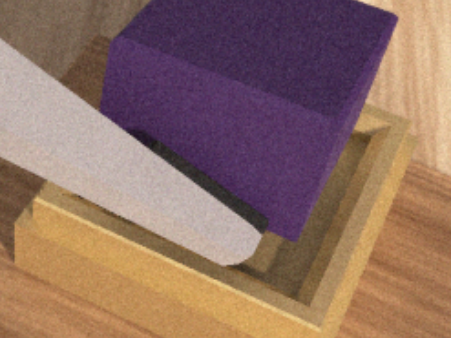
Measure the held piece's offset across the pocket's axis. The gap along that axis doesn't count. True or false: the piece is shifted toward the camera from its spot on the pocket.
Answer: True

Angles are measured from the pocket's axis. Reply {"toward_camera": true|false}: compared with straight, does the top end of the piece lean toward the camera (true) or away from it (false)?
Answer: {"toward_camera": false}

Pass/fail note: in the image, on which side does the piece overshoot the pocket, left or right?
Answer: Left

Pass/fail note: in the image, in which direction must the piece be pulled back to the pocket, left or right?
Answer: Right

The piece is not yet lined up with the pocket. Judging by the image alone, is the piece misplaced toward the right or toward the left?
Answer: Toward the left
